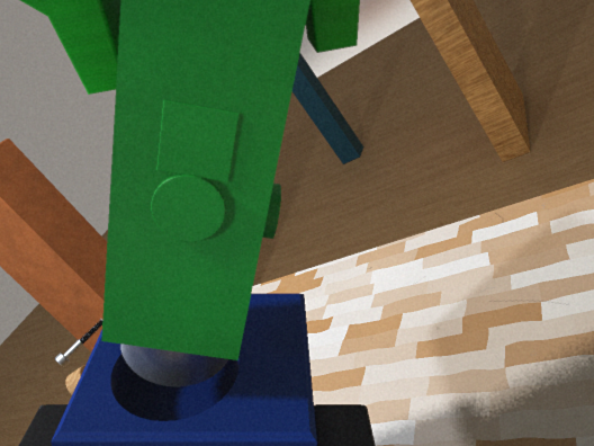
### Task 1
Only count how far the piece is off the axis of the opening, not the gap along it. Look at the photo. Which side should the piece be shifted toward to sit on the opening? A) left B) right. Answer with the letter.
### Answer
A
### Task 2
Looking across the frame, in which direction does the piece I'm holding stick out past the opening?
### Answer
To the right.
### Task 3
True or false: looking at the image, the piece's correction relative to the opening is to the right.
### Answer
False
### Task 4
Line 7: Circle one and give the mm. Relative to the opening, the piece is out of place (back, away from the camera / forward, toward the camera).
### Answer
Back, away from the camera, 3.5 mm
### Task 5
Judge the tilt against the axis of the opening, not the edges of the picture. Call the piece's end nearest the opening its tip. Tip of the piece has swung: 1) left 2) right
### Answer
1
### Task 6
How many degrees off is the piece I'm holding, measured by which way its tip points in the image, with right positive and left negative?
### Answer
-10°
